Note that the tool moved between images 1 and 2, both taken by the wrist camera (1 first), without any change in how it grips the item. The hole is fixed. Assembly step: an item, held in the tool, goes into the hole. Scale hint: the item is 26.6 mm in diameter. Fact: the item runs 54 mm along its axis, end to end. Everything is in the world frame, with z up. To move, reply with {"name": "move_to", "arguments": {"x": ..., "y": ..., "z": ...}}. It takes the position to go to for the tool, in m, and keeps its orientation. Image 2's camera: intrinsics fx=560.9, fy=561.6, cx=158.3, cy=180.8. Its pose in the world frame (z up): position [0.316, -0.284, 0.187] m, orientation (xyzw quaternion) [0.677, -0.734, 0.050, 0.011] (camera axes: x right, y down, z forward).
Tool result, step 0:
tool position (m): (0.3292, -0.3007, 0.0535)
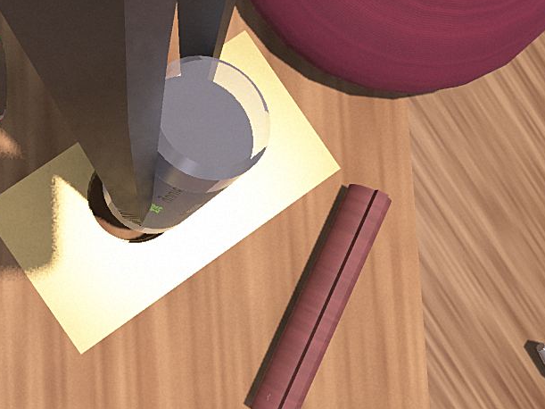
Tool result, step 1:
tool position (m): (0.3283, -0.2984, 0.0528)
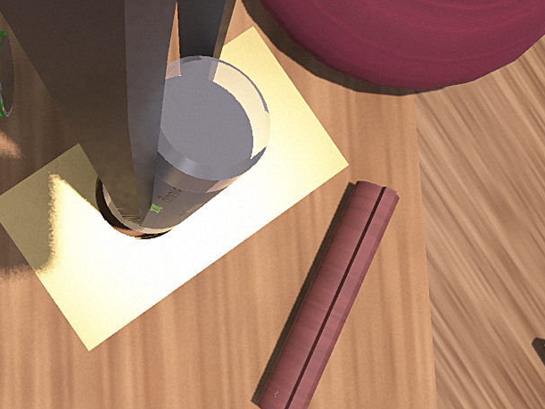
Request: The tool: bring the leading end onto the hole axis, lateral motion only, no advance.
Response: {"name": "move_to", "arguments": {"x": 0.3277, "y": -0.2972, "z": 0.0528}}
